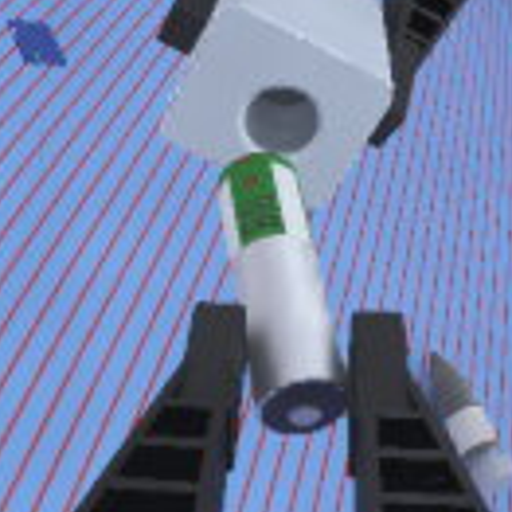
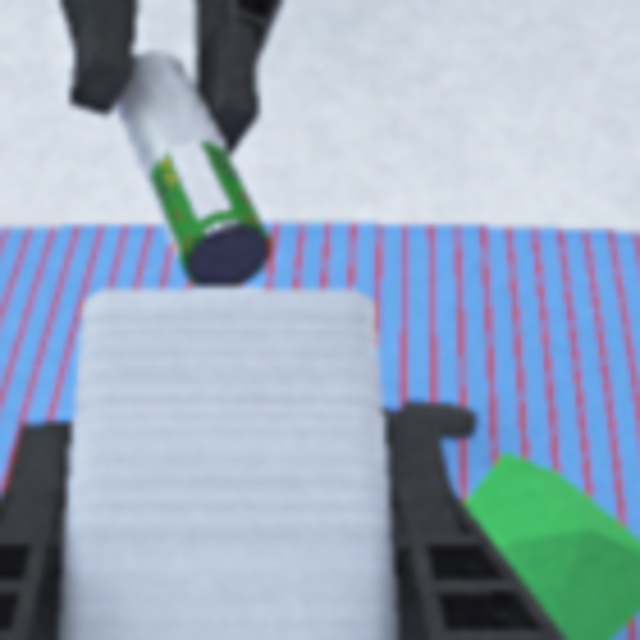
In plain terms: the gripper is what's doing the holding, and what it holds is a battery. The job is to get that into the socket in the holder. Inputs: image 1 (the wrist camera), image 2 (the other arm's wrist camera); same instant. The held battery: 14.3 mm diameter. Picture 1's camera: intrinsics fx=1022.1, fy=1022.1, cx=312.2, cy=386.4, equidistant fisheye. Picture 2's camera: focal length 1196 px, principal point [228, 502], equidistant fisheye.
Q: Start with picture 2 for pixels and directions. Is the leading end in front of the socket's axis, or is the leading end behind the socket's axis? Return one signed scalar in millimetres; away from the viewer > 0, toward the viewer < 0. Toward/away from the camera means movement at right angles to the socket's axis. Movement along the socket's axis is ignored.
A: +2.7

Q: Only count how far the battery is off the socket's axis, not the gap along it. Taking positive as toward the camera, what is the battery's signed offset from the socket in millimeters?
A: -2.7 mm

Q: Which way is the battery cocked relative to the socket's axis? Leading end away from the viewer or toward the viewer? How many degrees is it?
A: 8.1 degrees toward

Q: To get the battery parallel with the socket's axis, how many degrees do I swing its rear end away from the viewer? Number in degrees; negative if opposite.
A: -8.1

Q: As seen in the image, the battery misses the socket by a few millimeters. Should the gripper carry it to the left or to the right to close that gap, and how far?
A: To the left, 2.2 mm

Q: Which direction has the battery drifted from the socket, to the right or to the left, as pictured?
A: It has drifted to the right.
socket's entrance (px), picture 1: [281, 124]
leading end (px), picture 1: [257, 181]
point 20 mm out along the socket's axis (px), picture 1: [276, 169]
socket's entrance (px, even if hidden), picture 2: [212, 367]
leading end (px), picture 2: [228, 258]
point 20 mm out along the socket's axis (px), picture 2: [213, 256]
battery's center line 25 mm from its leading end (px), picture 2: [184, 162]
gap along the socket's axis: 21.9 mm
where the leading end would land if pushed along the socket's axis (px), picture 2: [228, 378]
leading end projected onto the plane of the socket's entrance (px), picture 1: [264, 130]

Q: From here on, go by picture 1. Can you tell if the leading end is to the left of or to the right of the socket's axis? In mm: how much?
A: 3.0 mm left

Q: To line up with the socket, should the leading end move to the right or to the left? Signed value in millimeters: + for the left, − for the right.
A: -3.0
